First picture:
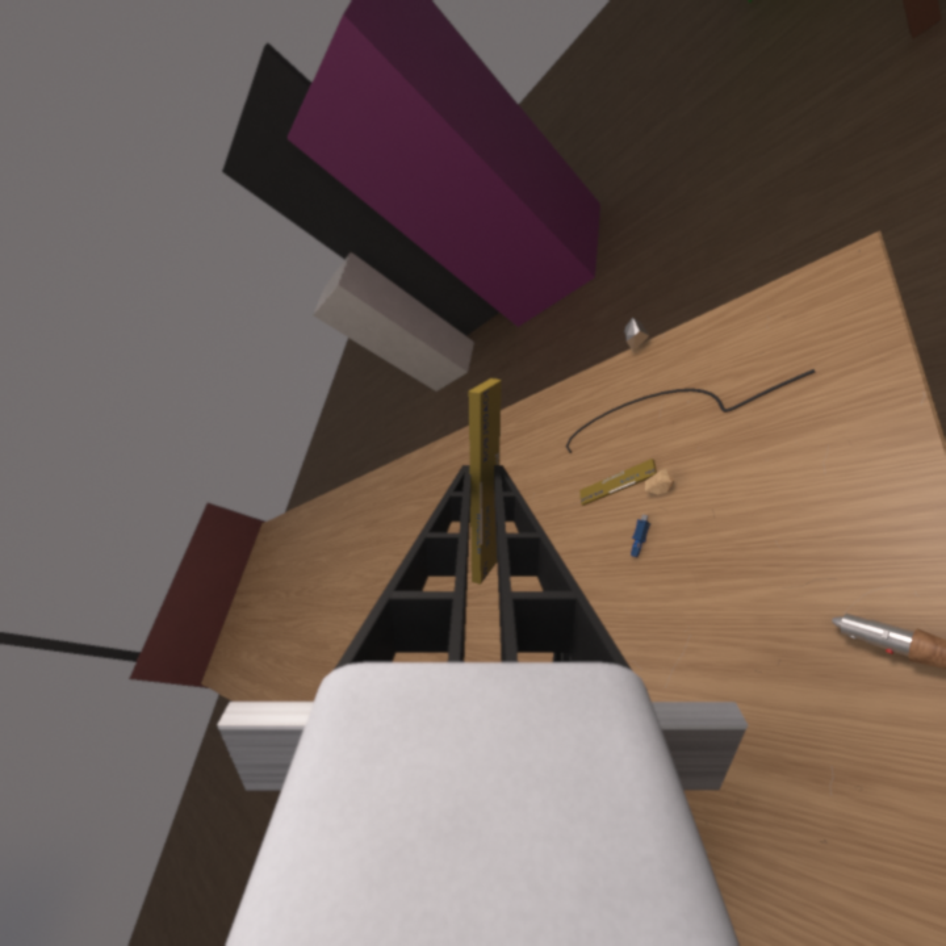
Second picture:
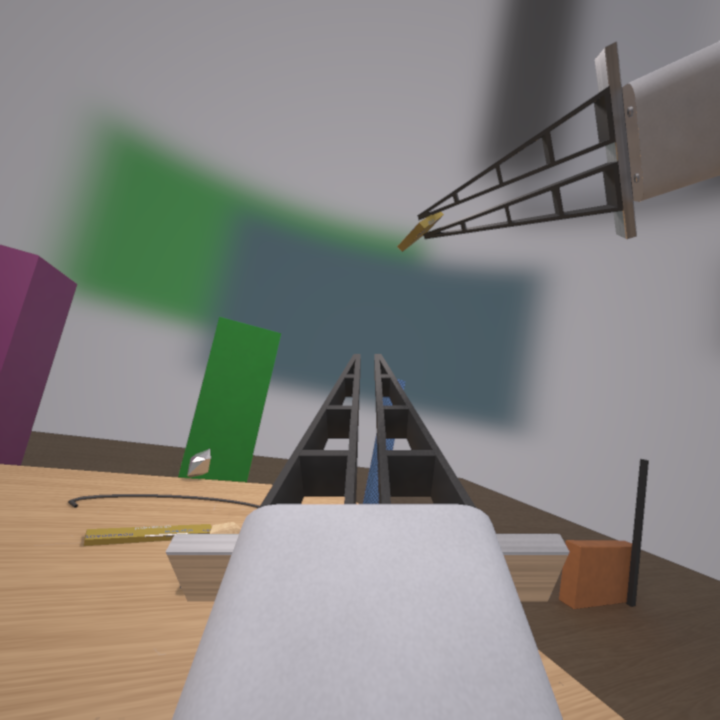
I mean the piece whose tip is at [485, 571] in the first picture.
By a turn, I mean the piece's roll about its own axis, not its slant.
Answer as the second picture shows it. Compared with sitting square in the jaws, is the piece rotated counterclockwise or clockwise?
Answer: counterclockwise

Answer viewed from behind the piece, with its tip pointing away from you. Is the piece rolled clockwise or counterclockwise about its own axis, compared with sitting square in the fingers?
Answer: clockwise
